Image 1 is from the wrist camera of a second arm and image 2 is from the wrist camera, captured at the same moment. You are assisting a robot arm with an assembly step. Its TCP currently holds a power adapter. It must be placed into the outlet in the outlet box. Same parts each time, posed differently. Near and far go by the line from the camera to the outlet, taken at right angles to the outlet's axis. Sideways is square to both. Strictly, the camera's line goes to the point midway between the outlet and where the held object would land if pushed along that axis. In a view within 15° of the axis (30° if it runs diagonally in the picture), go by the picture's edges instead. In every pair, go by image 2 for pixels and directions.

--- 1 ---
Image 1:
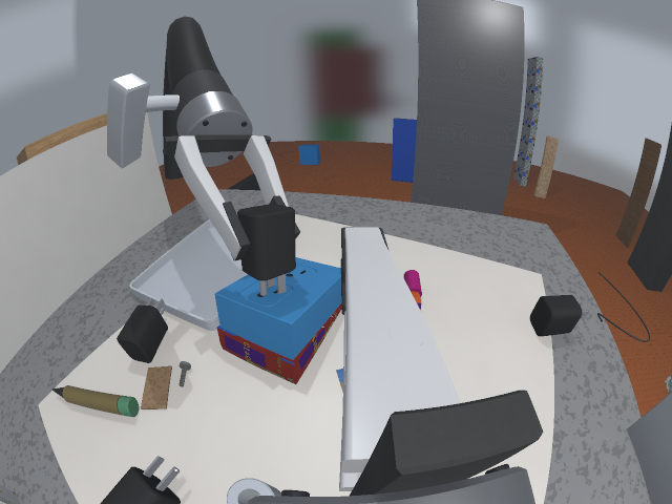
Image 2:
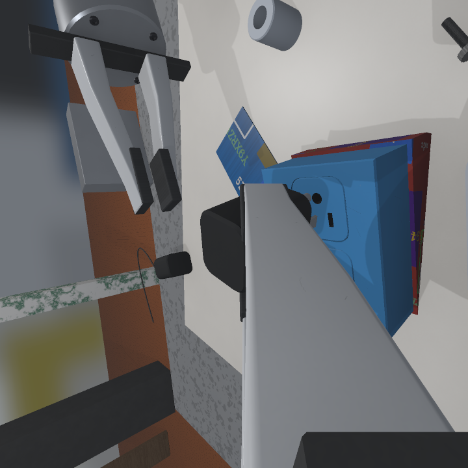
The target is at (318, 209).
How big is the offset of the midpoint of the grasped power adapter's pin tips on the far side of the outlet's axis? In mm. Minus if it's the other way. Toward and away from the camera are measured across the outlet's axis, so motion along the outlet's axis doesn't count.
4
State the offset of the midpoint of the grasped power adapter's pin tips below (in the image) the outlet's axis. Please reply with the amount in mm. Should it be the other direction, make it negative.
-4
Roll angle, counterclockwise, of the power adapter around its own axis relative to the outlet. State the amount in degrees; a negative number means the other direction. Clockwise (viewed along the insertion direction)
-18
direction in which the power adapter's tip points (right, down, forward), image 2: [0.73, -0.37, 0.58]

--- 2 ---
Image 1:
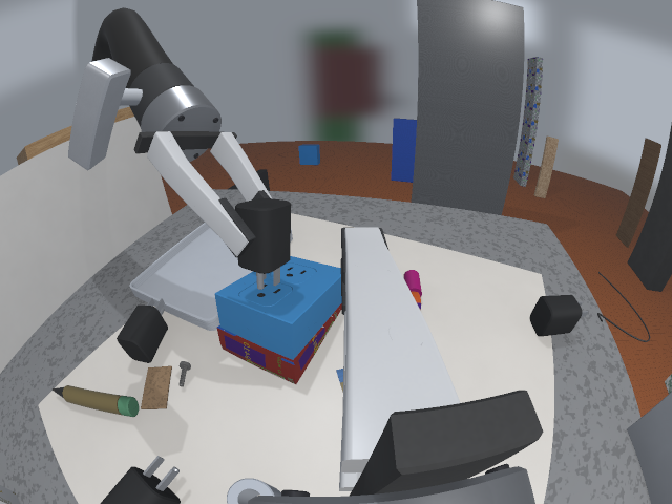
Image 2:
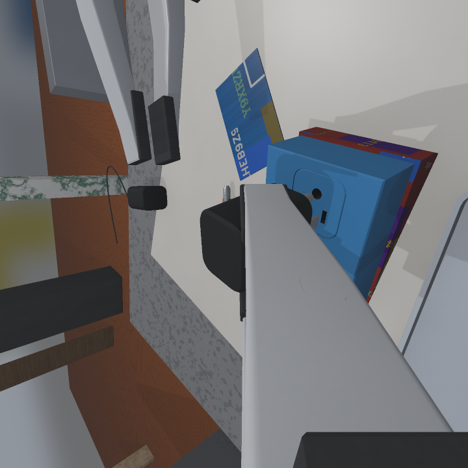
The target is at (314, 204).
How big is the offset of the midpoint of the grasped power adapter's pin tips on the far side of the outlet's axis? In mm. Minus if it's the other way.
0
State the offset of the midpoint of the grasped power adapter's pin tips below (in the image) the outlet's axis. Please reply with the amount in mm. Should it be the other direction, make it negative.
0
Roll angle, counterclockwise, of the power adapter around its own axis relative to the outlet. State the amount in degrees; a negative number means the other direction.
0
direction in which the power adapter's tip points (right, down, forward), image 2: [0.75, -0.36, 0.55]

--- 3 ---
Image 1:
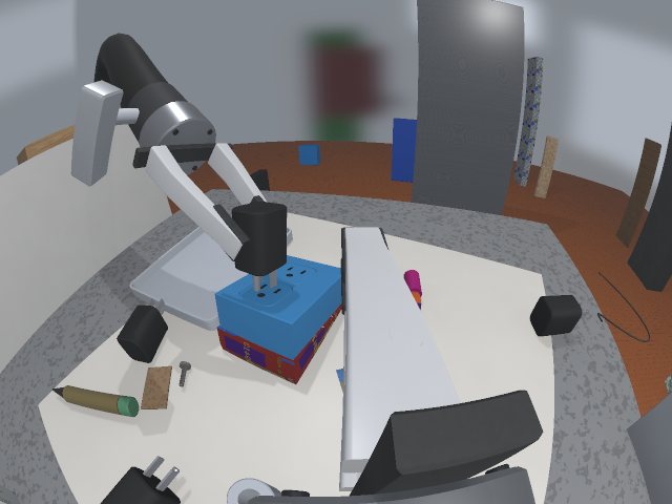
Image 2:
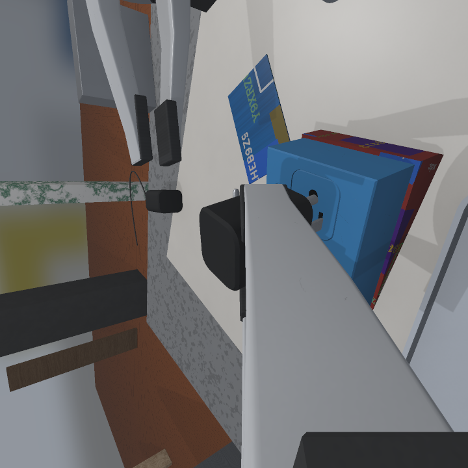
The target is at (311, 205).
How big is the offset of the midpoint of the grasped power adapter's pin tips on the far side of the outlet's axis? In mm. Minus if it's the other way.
-3
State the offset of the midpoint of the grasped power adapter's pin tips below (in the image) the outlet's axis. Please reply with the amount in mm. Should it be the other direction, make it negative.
2
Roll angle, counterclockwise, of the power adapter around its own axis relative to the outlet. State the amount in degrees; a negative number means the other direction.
-2
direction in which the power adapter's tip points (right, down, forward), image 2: [0.81, -0.33, 0.49]

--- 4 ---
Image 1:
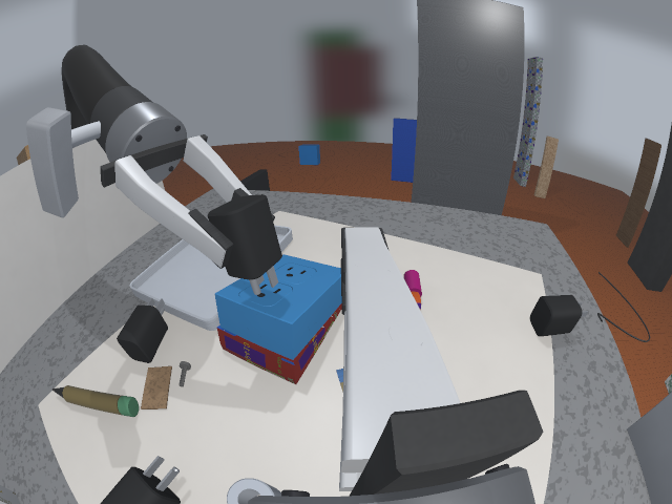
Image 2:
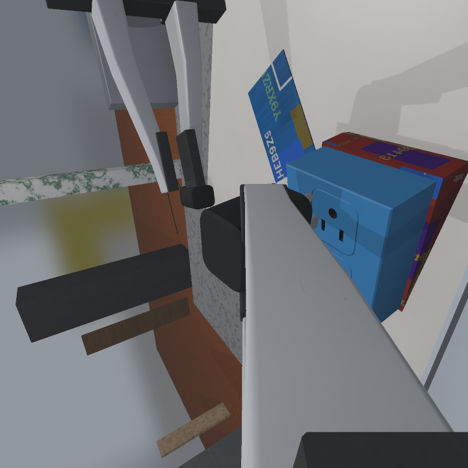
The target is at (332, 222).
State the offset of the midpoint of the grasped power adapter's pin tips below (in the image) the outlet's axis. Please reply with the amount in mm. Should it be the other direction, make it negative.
-13
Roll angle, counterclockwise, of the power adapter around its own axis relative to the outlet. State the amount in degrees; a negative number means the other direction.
-2
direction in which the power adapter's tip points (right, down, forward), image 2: [0.75, -0.36, 0.55]

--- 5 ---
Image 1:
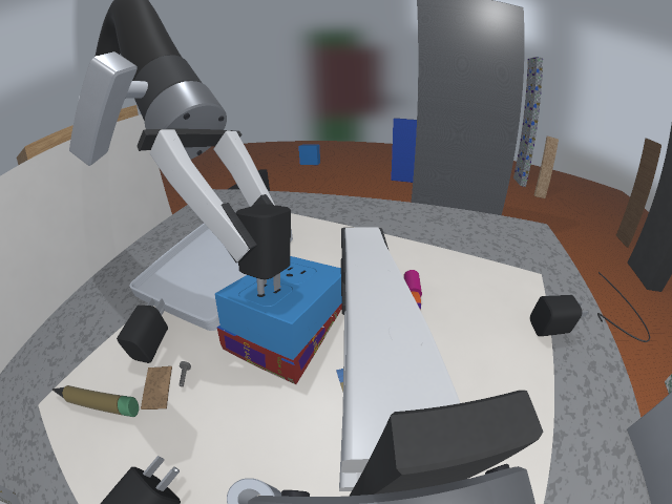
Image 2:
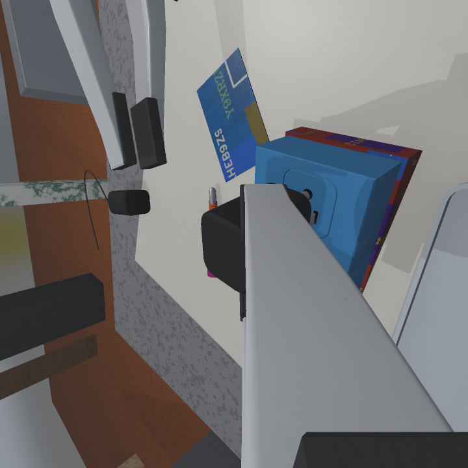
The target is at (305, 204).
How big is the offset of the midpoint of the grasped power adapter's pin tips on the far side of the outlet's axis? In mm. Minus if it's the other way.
0
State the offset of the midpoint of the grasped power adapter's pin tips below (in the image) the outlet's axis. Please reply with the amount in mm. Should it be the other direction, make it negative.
0
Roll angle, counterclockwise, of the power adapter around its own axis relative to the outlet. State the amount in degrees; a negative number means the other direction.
0
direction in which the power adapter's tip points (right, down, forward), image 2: [0.70, -0.40, 0.59]
